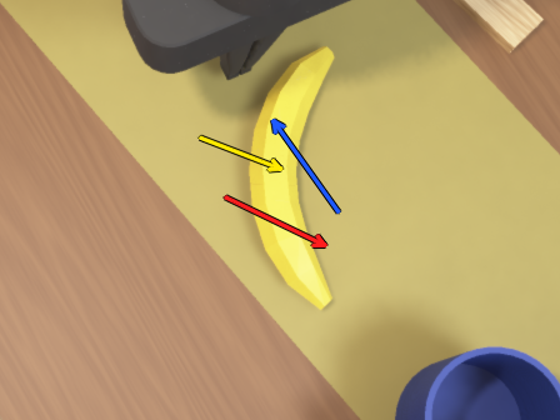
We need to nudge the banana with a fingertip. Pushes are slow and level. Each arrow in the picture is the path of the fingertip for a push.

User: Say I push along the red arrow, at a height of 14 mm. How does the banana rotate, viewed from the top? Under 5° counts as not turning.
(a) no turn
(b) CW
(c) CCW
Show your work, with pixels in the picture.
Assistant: The push goes from (226, 197) to (324, 245).
In the picture, it goes mostly right.
The center of mass is at (285, 171).
The push's line passes below the center of mass.
Pushing right, below the center of mass, turns it counterclockwise.
Answer: c
